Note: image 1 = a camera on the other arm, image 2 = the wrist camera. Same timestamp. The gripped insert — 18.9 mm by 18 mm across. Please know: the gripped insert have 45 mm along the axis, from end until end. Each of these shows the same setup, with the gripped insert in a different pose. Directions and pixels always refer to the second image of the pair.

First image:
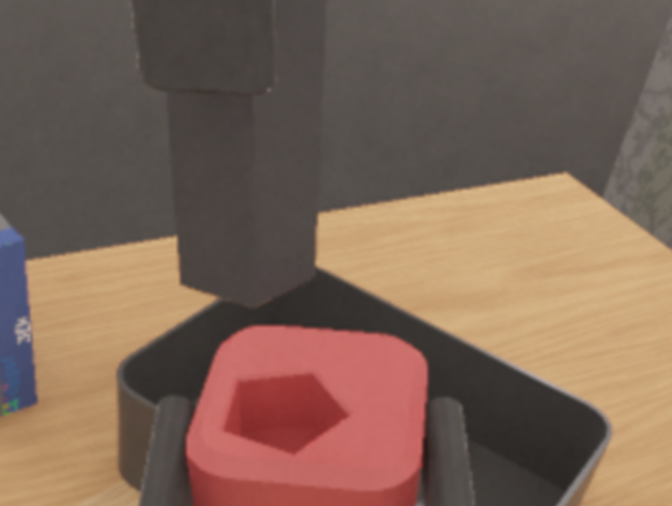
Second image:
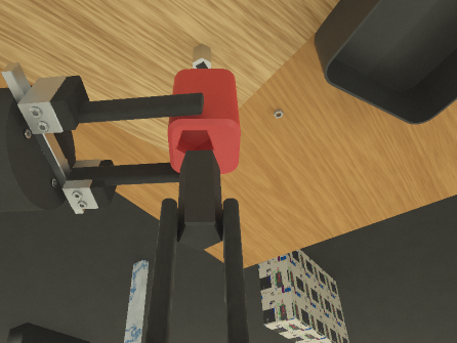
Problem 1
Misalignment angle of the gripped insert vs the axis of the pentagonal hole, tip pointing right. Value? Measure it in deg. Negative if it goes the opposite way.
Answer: -1.2
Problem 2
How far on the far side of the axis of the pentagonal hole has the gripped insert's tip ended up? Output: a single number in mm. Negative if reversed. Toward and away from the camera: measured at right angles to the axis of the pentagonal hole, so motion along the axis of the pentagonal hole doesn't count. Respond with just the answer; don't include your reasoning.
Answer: -5.4

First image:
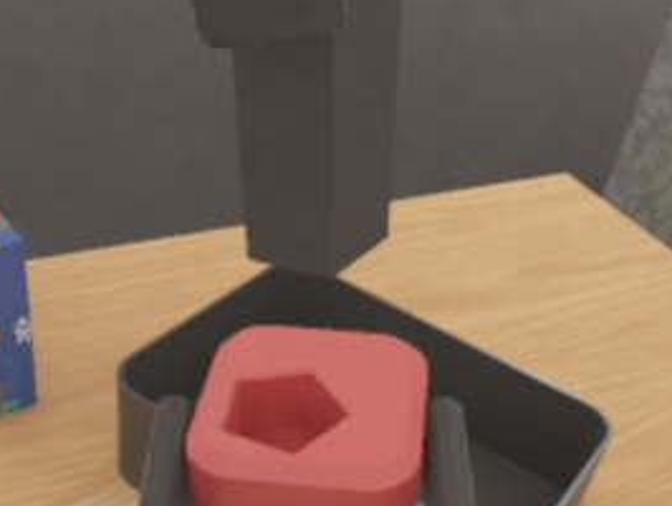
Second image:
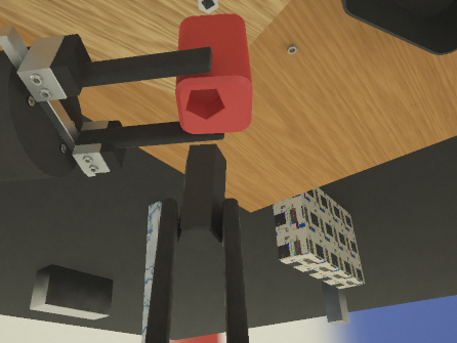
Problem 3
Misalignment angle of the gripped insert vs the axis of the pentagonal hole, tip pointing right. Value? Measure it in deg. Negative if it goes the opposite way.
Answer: 4.0
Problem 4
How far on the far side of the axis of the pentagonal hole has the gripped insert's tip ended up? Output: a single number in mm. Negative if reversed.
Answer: 4.7

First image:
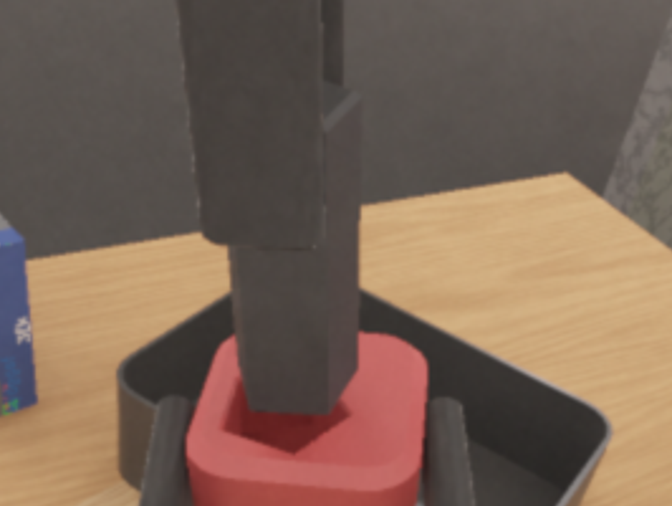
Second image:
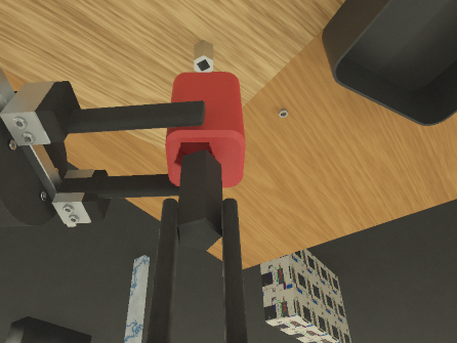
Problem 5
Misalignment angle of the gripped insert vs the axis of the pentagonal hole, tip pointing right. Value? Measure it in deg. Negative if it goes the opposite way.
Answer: -0.2
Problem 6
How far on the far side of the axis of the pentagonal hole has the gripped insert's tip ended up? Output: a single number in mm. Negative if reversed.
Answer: 1.5
